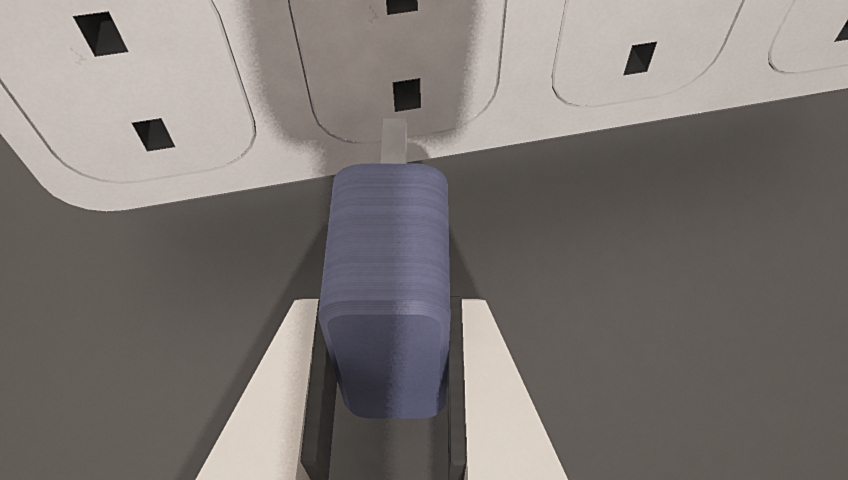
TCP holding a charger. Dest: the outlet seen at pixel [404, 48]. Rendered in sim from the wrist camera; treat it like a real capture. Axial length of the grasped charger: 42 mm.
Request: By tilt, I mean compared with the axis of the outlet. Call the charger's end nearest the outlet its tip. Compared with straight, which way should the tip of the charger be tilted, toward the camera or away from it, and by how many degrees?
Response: Toward the camera, 2°
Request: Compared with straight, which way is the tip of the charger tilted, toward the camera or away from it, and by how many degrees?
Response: Away from the camera, 2°
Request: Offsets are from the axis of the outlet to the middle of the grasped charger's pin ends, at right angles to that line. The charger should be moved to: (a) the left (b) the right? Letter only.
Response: b
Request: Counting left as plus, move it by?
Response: -6.9 mm
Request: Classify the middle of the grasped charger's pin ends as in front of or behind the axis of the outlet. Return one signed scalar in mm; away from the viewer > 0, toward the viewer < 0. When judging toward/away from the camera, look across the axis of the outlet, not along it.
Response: +19.8
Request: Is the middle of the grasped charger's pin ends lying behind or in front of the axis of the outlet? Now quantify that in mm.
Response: behind, 19.8 mm
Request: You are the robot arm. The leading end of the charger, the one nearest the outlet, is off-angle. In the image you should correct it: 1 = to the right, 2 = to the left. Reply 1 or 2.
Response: 2
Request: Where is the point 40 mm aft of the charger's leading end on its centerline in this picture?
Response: (390,362)
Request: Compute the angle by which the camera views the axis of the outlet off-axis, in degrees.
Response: 39°
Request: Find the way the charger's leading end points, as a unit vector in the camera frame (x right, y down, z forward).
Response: [0.00, -0.82, 0.57]
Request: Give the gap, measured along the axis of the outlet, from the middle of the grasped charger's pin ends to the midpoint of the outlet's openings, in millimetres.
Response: 9.8 mm
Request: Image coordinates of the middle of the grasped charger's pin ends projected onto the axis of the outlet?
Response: (415,85)
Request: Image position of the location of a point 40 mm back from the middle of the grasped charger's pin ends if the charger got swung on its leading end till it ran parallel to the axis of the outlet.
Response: (443,357)
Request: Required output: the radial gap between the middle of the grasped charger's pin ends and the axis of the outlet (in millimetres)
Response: 21.0 mm
